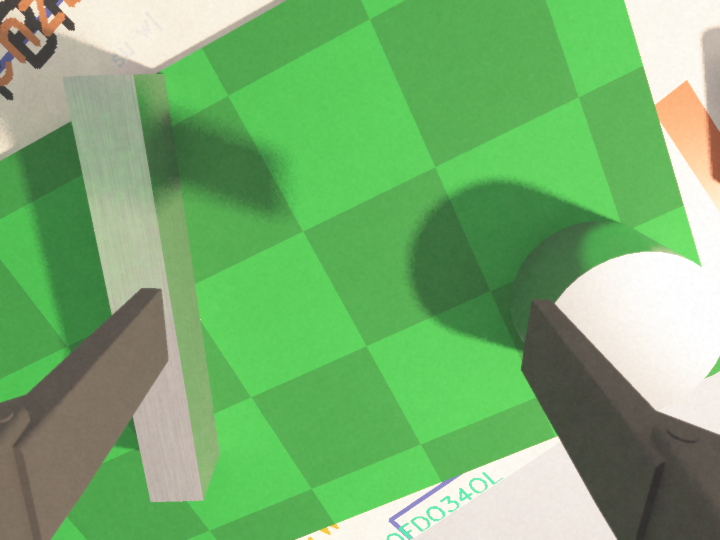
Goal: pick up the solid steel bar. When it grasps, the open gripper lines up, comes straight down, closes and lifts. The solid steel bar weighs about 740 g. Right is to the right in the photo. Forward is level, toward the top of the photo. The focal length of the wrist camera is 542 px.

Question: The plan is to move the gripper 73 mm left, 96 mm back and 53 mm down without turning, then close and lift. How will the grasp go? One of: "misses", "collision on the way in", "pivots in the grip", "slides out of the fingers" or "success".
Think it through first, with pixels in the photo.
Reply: Open fingertips: (62, 475) and (295, 481)
Their height above the table: 14 mm
Way in: clear.
The fingers overlap it by 14 mm from their tips.
Width at the pads: 21 mm
Once gripped, the pads press on it head-on.
Weight: about 740 g
Center of mass: (157, 303), 77 mm horizontally from the middle of where it's gripped
That's more twist than the pads can resist.
Answer: pivots in the grip

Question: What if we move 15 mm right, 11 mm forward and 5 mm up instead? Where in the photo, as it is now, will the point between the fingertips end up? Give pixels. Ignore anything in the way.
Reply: (403, 298)

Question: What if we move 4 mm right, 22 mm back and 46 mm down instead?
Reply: (360, 328)

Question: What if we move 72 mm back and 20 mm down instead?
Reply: (349, 489)

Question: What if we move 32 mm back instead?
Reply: (347, 430)
